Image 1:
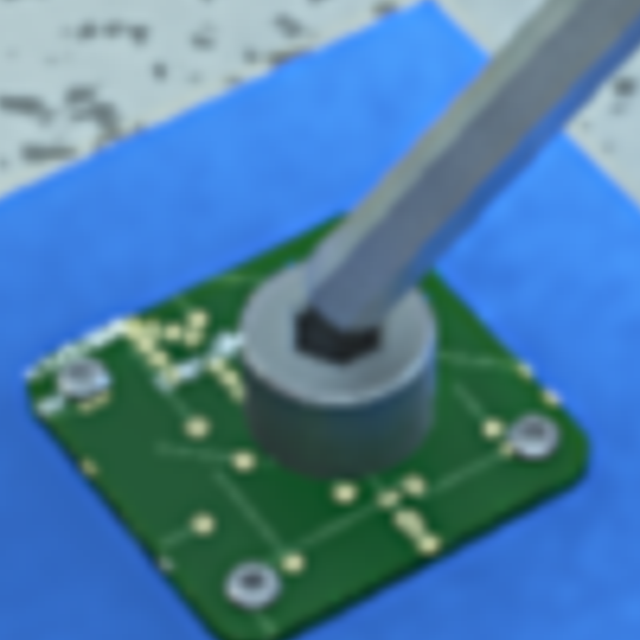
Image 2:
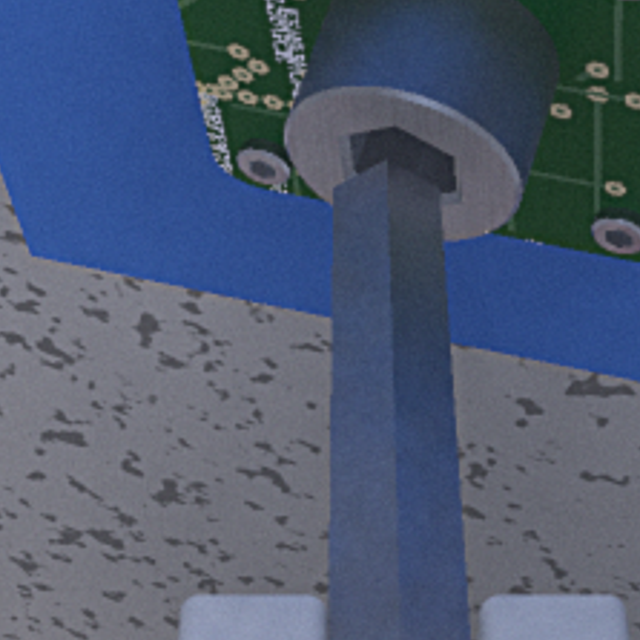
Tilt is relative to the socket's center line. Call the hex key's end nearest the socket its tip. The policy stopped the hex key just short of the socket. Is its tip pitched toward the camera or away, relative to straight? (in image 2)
Its tip is pitched away from the camera.
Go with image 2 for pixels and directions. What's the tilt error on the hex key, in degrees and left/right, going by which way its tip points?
9° left
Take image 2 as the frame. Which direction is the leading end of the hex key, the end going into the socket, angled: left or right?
left
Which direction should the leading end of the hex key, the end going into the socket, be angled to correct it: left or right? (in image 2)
right
